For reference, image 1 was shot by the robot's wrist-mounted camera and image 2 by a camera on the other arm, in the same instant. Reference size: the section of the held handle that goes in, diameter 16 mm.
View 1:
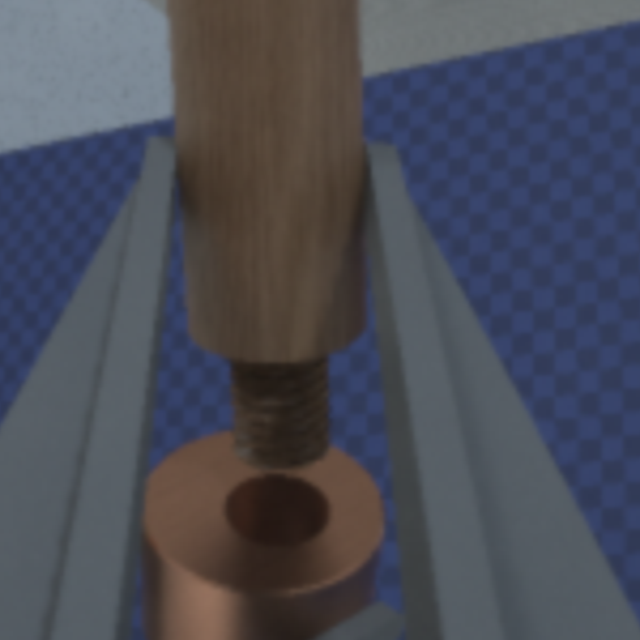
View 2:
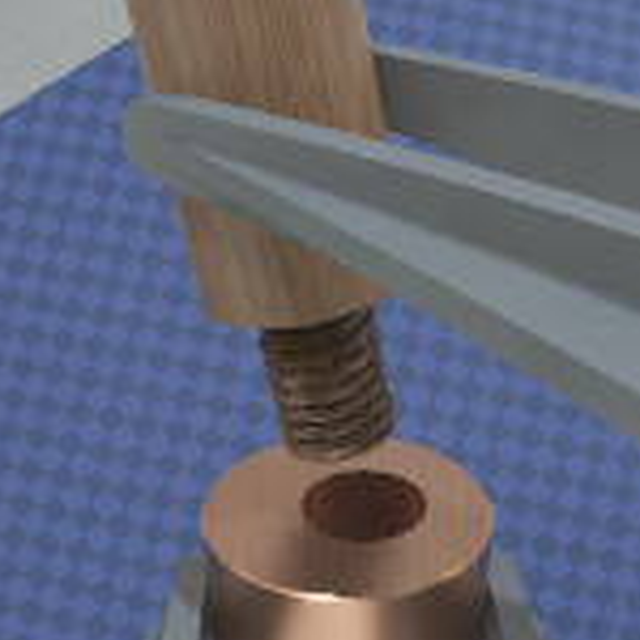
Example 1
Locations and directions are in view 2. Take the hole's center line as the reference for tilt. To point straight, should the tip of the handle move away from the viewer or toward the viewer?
away
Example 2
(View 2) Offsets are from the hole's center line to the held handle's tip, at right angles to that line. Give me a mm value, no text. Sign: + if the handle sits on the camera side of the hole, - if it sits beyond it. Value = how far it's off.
-3.6
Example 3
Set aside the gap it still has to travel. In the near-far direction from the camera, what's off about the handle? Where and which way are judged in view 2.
It's too far from the camera.
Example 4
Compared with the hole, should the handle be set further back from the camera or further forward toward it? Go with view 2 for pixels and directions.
Further forward
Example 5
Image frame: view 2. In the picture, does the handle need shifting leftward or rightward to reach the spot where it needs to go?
It needs shifting rightward.
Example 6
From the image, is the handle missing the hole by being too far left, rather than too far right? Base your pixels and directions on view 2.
Yes
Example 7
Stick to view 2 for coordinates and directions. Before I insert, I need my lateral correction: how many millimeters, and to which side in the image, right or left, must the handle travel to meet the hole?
3.3 mm, right
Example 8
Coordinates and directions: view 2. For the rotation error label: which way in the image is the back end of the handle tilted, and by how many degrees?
Left, 11°
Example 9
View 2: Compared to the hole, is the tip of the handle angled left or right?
Right.
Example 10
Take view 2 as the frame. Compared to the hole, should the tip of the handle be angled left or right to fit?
Left.
